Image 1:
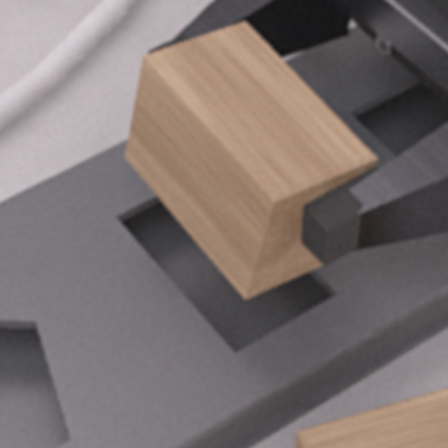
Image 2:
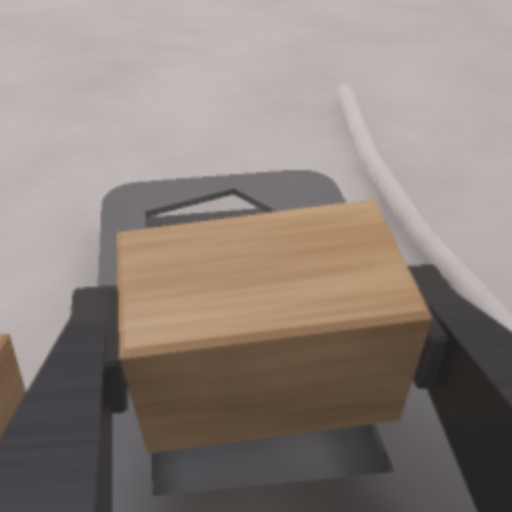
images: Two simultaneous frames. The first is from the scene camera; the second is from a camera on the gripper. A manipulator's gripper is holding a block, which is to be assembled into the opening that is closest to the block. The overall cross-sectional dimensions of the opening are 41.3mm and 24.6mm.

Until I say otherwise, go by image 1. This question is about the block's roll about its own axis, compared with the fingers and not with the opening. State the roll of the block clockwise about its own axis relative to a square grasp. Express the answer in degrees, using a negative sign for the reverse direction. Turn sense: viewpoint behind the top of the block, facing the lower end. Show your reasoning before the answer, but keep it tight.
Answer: Across its lower end, its midline runs from [175, 144] to [291, 277]
Square in the fingers, that would run from [176, 144] to [290, 277]
So it's rolled about 0°
So: 0
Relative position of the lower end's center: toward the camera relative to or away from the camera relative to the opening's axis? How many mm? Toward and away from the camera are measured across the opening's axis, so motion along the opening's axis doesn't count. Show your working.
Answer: Image 1: lower end at [231, 208], opening at [224, 254]
Image 2: lower end at [260, 376], opening at [261, 424]
Let g be the gap along the axis, d the offset away from image 1's camera, and s the offset to the right in image 1
s ≈ 1.2 mm
In image 1 it looks 8.8 mm out along the axis: 0.63 g + 0.77 d = 8.8
In image 2 it looks 7.8 mm out along the axis: 0.62 g - 0.32 d - 0.72 s = 7.8
Solving: g = 14.0 mm, d = 0.0 mm
So: 0.0 mm
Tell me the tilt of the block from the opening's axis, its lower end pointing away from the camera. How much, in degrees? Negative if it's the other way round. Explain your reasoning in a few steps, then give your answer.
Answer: Lower end at [231, 208]
20 mm back along its center line: [251, 133]
If it were straight, that would be at [233, 135]
The difference has a component of 3.5 px away from the camera
At about 4.01 px/mm, that's 3.5 / 4.01 = 0.9 mm
Its top leans asin(0.9 / 20) = 3° that way, so its lower end points toward the camera
So: -3
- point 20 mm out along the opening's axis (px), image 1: [225, 187]
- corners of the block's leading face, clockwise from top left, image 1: [129, 161], [219, 127], [336, 257], [245, 297]
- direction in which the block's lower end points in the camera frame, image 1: [-0.17, 0.64, 0.75]
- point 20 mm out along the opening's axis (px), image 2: [265, 347]
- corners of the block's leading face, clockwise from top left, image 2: [145, 339], [353, 312], [392, 419], [152, 450]
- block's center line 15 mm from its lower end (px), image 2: [260, 322]
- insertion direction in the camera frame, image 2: [0.04, 0.81, 0.59]
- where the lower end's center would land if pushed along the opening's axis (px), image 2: [257, 428]
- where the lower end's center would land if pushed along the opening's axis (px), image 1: [230, 255]
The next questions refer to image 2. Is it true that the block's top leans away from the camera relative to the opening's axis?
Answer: no
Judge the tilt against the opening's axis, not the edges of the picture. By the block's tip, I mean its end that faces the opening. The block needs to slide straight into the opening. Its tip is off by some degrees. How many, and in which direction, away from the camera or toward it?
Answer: 10 degrees, away from the camera.
